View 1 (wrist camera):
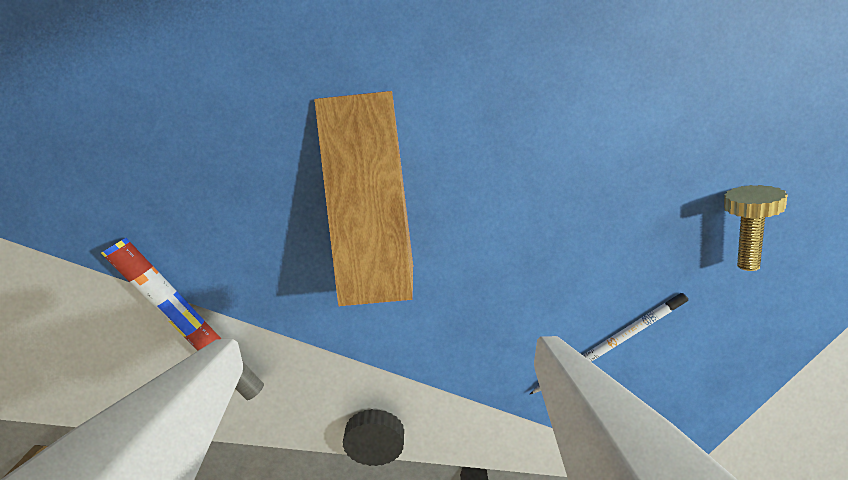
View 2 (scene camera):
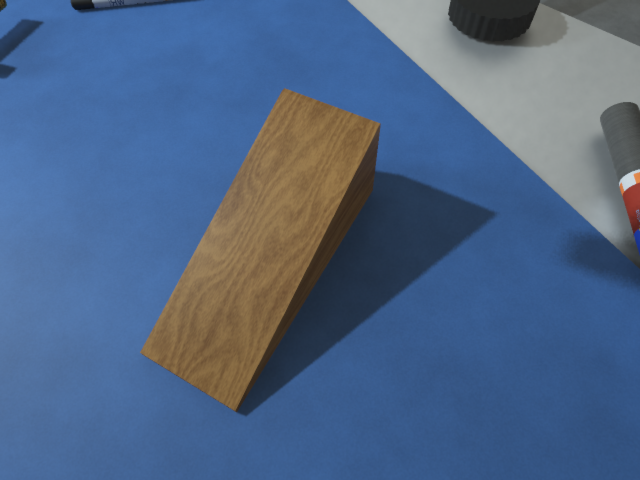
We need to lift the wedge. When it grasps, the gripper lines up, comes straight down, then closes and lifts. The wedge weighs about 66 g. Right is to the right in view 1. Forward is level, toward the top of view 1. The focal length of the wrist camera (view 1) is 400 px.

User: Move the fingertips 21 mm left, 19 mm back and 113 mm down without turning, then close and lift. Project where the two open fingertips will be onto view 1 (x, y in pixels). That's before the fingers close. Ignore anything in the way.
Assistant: (286, 252) and (446, 251)

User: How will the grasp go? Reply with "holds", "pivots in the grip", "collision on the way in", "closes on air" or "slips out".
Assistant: holds

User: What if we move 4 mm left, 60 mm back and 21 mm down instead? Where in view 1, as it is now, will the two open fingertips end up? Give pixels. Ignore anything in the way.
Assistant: (276, 431) and (496, 428)

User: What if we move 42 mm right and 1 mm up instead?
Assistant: (369, 353) and (663, 351)

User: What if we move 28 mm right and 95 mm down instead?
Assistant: (362, 234) and (538, 233)

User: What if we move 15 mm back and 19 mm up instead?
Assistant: (224, 436) and (546, 432)
